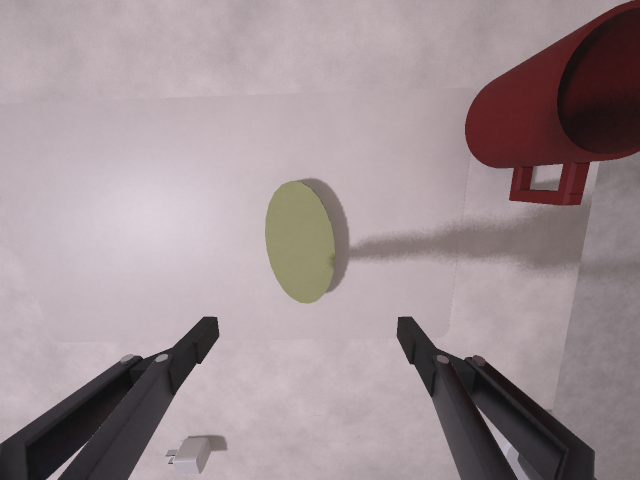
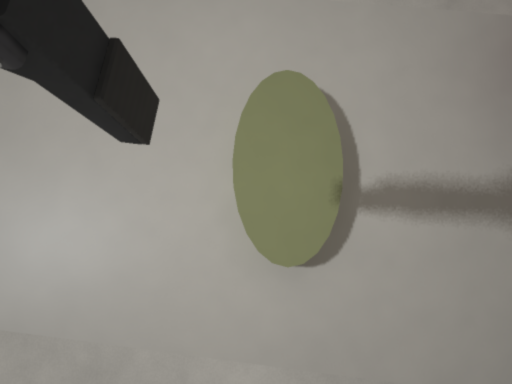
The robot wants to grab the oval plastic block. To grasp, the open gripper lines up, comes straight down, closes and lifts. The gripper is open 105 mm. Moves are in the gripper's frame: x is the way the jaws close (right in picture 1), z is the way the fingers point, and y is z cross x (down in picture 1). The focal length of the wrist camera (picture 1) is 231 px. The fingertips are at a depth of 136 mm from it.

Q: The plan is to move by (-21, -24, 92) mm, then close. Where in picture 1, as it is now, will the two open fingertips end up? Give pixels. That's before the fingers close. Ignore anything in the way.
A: (236, 246) and (346, 245)

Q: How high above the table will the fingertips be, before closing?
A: 15 mm

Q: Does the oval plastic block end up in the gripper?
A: Yes
